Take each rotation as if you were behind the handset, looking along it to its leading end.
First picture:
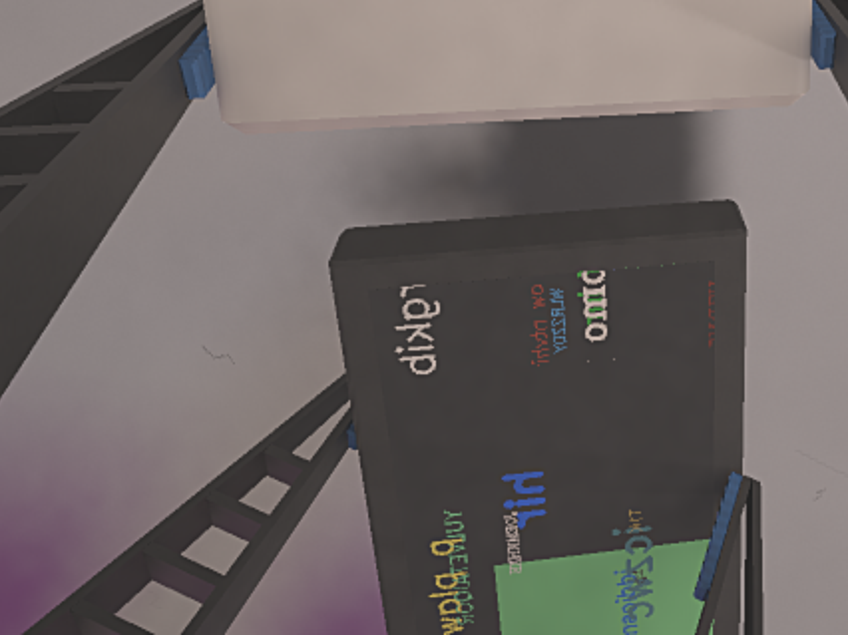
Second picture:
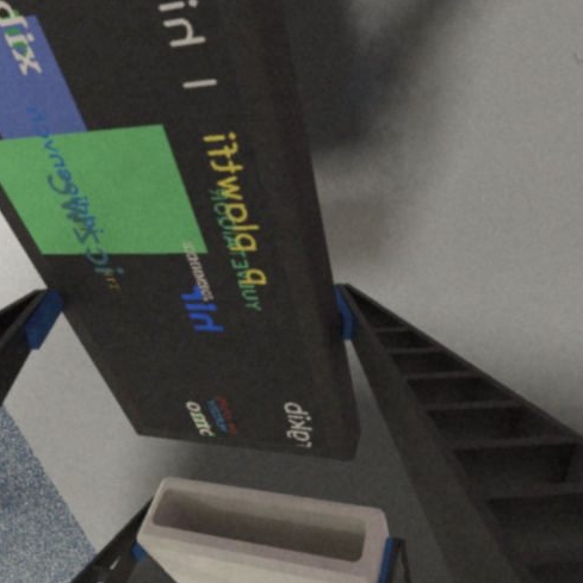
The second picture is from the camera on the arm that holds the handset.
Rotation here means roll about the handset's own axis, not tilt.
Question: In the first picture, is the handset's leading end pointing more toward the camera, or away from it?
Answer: toward
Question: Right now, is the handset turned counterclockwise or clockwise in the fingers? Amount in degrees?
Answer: 23 deg clockwise
